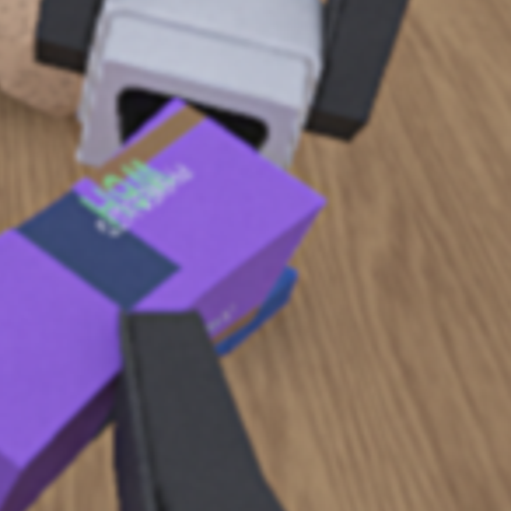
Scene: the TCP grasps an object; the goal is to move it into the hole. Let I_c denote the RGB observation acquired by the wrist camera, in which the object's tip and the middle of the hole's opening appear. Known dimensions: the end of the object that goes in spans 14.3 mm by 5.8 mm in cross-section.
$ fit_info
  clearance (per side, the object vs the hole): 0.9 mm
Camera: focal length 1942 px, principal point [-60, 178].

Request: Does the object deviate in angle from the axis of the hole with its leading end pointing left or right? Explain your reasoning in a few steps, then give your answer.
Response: Leading end at [253, 179]
50 mm back along its center line: [26, 357]
If it were straight, that would be at [218, 451]
The difference has a component of 204.7 px left
At about 12.17 px/mm, that's 204.7 / 12.17 = 16.8 mm
Its back end leans asin(16.8 / 50) = 20° that way, so its leading end points right
Final answer: right
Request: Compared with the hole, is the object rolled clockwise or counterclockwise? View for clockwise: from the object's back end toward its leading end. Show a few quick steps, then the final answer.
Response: Across its leading end, its midline runs from [202, 143] to [306, 215]
Matched to the hole, that would run from [197, 155] to [311, 203]
So it's rolled about 13° clockwise
Final answer: clockwise
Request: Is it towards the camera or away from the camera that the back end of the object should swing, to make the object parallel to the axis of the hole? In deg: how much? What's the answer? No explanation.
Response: away, 4°
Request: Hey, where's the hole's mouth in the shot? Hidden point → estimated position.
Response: [187, 135]
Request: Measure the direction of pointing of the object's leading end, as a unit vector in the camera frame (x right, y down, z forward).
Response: [0.51, -0.30, 0.81]
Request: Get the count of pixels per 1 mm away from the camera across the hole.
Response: 8.3
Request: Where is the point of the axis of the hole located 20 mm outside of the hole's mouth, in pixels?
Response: [169, 220]
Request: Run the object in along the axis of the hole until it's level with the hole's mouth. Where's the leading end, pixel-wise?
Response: [258, 143]
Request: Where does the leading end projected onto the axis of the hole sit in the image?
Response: [179, 170]
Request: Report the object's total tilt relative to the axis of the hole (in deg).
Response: 20°
